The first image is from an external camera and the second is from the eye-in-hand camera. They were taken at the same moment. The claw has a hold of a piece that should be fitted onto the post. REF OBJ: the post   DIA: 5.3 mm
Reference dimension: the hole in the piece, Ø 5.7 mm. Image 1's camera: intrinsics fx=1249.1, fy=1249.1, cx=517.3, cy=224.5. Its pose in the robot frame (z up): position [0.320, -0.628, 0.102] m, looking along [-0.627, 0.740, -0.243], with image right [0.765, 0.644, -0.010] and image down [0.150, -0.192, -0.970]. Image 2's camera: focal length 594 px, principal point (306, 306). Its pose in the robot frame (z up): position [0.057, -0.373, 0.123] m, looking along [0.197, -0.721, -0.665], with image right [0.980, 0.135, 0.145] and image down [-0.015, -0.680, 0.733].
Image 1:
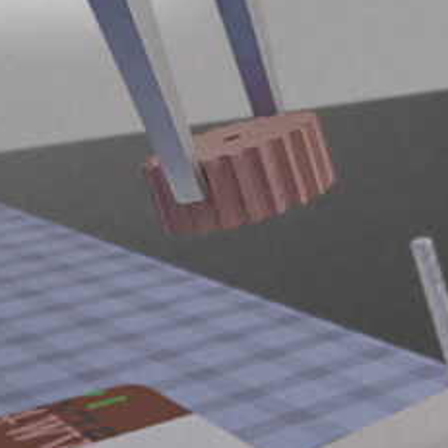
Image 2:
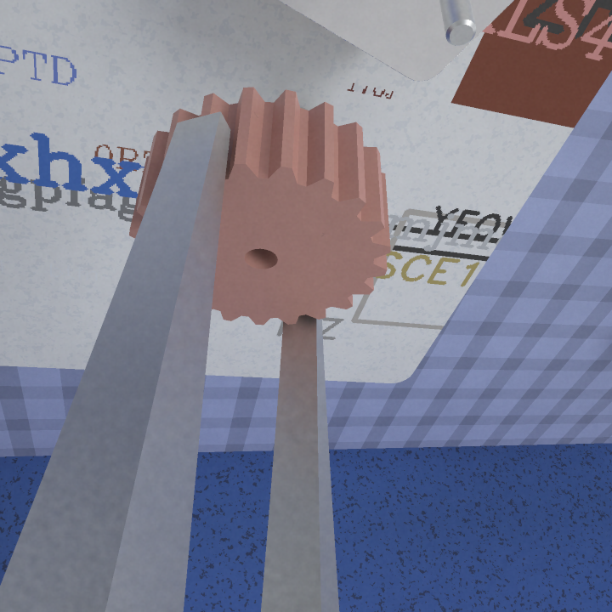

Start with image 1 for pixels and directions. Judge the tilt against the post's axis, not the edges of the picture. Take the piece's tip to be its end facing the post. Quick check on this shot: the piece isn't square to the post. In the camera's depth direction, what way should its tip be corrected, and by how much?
Away from the camera, 3.2°
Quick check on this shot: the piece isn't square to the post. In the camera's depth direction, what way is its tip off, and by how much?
Toward the camera, 3.2°
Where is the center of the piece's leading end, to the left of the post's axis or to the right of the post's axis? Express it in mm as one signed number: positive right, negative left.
-37.4
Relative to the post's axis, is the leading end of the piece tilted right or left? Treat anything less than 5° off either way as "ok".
ok
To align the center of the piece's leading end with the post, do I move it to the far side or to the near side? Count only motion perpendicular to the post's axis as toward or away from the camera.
near side
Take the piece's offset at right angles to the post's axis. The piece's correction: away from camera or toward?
Toward the camera.
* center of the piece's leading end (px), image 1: (249, 202)
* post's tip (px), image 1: (420, 240)
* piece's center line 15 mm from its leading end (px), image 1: (231, 145)
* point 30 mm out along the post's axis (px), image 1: (386, 129)
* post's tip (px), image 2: (461, 35)
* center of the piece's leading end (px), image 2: (266, 187)
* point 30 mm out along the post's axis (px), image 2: (487, 162)
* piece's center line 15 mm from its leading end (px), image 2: (261, 251)
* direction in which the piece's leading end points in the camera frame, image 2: [0.02, -0.84, 0.54]
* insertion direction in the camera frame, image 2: [0.00, -0.87, 0.49]
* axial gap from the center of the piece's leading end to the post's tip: 19.6 mm
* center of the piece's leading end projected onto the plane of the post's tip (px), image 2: (269, 112)
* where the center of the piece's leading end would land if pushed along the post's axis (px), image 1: (274, 272)
